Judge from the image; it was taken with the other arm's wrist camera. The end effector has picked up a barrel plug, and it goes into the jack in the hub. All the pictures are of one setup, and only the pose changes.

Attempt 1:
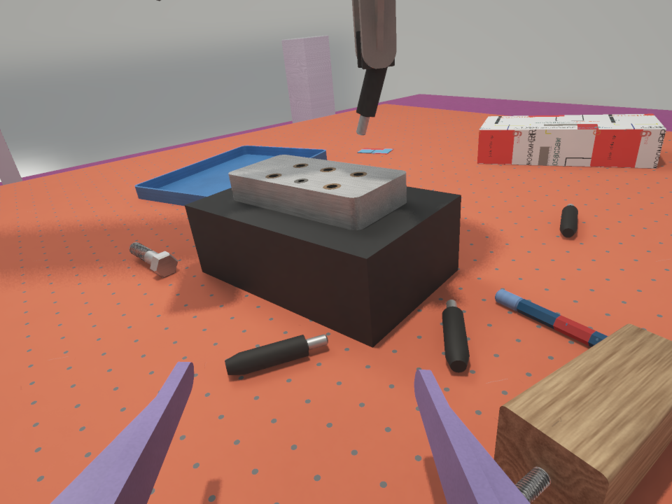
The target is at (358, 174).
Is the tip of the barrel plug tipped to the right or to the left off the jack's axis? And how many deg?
left, 18°
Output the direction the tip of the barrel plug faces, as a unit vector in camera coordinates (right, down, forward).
[-0.22, 0.87, 0.44]

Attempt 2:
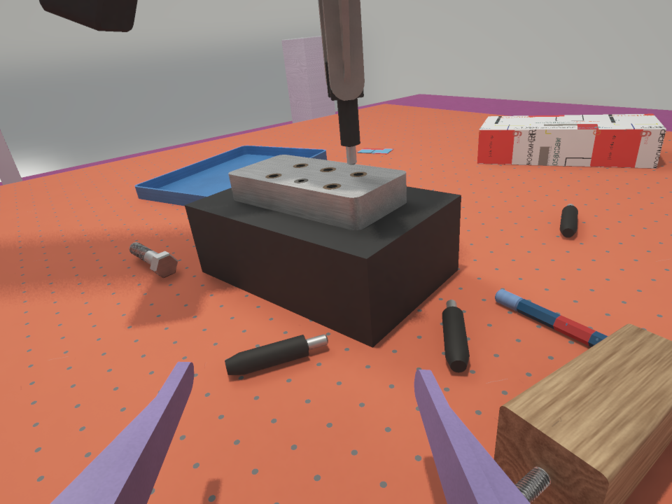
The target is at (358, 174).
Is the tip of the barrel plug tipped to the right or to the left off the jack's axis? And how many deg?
0°
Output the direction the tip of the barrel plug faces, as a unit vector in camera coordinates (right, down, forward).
[0.09, 0.88, 0.46]

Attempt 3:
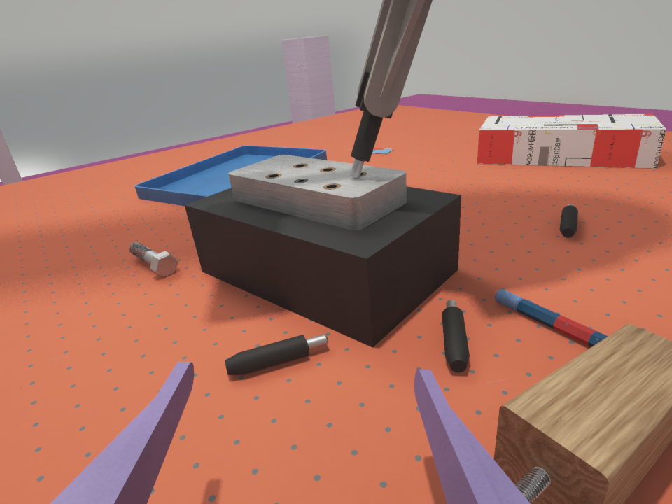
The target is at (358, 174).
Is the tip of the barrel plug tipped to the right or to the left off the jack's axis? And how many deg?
left, 21°
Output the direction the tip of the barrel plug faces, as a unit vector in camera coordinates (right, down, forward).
[-0.27, 0.87, 0.41]

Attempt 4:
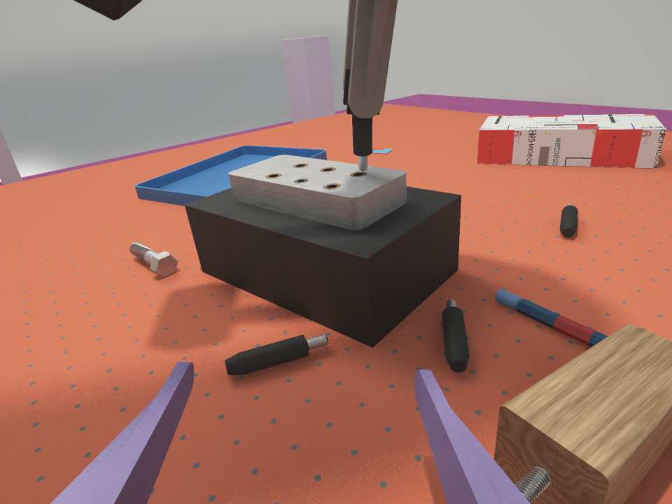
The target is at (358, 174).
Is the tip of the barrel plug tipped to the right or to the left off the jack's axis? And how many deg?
left, 2°
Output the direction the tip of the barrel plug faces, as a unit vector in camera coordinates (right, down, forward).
[0.06, 0.74, 0.67]

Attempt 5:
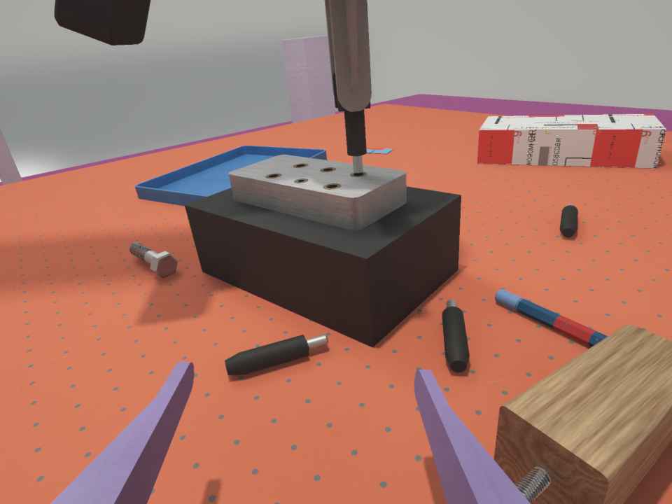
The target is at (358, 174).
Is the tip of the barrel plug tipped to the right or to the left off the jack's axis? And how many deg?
0°
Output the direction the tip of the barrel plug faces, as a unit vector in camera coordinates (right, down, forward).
[0.09, 0.88, 0.46]

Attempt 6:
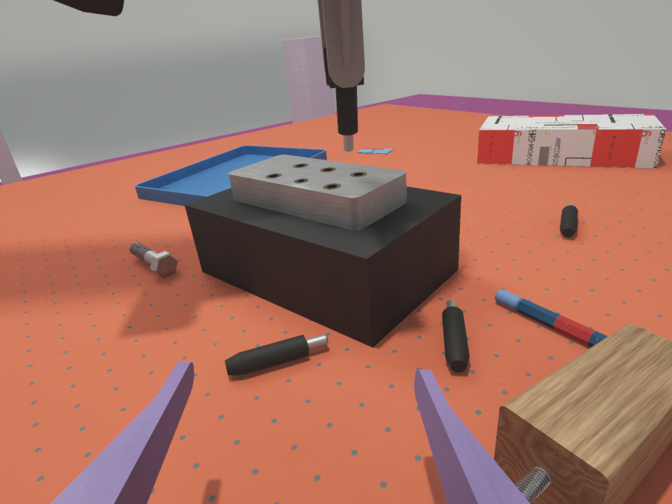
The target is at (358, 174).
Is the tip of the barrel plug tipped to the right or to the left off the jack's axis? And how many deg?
left, 2°
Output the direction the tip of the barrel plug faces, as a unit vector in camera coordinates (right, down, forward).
[0.06, 0.77, 0.64]

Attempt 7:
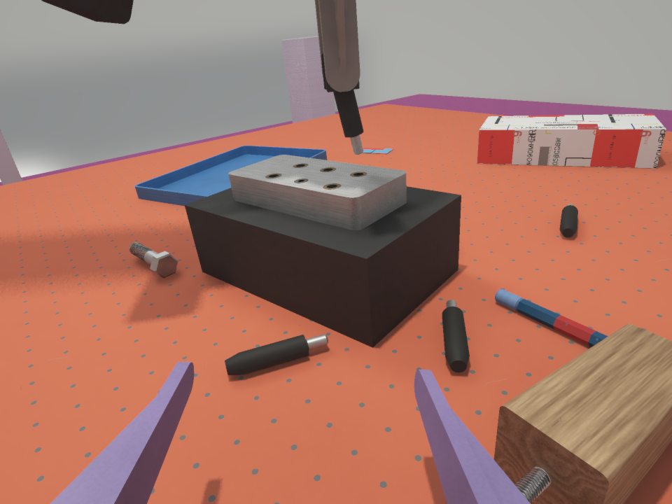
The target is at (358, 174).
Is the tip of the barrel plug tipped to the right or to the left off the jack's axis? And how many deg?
right, 10°
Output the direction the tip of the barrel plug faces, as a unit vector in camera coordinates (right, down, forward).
[0.26, 0.85, 0.46]

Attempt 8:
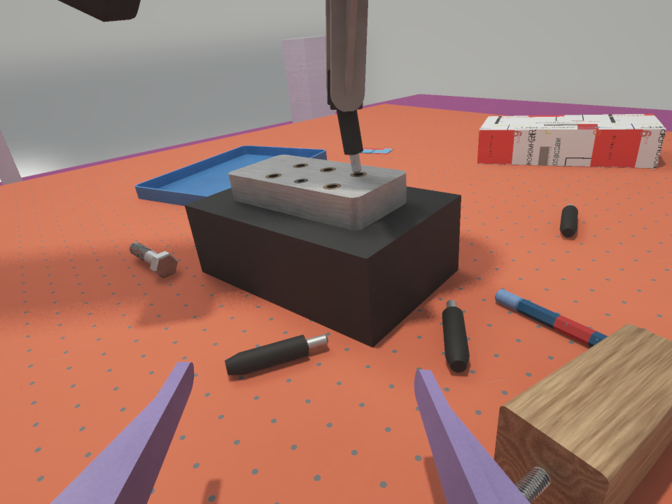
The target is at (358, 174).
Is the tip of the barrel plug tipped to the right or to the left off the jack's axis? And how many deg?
right, 6°
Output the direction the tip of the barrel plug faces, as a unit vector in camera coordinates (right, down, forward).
[0.19, 0.89, 0.41]
